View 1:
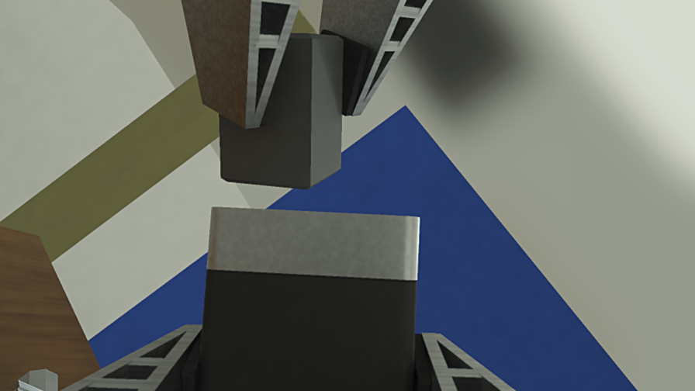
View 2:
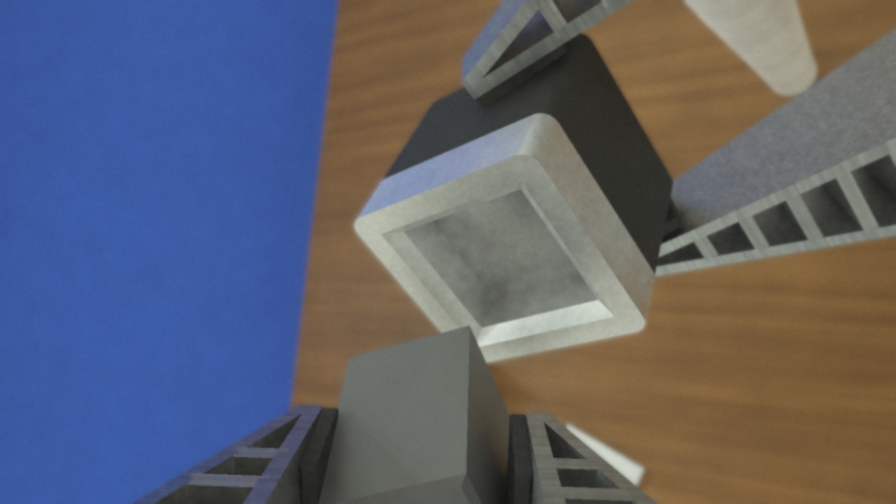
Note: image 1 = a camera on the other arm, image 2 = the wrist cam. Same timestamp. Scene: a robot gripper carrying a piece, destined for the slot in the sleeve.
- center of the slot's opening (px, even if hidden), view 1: (322, 218)
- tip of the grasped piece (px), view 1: (283, 177)
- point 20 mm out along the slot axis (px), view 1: (328, 110)
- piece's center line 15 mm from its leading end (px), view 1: (283, 105)
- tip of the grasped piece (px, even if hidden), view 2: (432, 383)
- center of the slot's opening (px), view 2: (495, 274)
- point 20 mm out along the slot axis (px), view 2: (450, 381)
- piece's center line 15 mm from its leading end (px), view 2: (425, 458)
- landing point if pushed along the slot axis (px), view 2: (451, 339)
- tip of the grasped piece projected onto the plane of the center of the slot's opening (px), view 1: (281, 221)
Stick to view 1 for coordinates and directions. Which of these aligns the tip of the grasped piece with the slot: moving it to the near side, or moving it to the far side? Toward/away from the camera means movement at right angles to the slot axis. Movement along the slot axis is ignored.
near side
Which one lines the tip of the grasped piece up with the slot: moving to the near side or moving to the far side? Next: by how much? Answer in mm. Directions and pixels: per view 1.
16.8 mm to the near side
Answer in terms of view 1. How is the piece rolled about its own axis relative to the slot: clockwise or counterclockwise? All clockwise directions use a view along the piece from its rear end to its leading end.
clockwise
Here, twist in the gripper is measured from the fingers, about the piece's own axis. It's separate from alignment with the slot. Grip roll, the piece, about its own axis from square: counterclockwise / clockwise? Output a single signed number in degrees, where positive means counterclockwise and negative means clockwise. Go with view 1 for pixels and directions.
21
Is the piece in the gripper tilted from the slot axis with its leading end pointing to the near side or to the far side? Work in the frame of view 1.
far side
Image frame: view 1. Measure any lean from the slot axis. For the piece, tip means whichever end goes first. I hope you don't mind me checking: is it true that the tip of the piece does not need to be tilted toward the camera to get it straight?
No
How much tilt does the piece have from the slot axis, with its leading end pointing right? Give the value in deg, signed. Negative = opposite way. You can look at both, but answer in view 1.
3
